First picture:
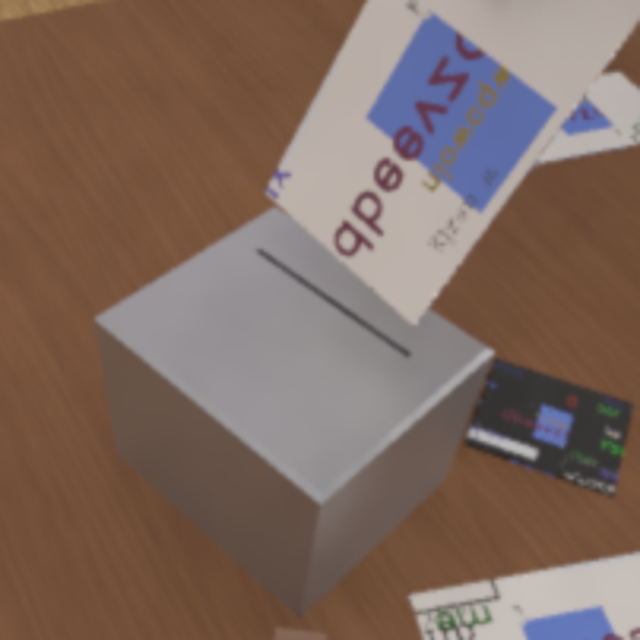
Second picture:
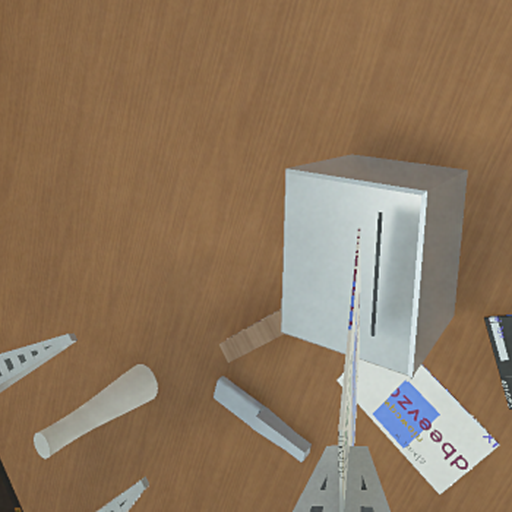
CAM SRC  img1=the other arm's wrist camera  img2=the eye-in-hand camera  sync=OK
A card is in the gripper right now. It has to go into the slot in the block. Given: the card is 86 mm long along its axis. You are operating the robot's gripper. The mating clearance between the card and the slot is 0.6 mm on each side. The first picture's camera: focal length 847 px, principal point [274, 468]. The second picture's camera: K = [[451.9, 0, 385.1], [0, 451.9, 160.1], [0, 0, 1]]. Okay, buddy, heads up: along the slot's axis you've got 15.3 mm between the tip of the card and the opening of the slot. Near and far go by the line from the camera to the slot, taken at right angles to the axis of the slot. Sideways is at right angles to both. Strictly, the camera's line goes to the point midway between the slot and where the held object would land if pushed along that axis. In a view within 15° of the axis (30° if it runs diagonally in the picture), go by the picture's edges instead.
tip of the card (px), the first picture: [337, 257]
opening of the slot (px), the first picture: [330, 300]
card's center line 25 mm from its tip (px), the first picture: [391, 172]
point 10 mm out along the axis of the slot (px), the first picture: [334, 272]
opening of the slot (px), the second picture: [376, 275]
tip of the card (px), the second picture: [359, 289]
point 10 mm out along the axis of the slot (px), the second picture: [365, 284]
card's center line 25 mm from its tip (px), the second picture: [355, 333]
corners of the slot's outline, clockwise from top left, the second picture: [378, 212], [382, 213], [374, 336], [370, 334]
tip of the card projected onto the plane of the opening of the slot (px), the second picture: [376, 276]
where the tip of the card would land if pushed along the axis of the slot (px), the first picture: [331, 301]

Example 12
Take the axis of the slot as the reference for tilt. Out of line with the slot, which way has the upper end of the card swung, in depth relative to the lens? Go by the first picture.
Away from the lens

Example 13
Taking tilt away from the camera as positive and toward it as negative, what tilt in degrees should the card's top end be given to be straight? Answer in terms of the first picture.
-17°

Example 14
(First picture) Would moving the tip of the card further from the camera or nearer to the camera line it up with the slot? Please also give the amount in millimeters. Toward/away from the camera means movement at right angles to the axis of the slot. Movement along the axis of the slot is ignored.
0.2 mm further

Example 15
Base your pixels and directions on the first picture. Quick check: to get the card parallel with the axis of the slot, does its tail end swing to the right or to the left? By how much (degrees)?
22 deg left

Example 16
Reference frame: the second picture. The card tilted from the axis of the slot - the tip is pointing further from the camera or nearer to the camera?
further
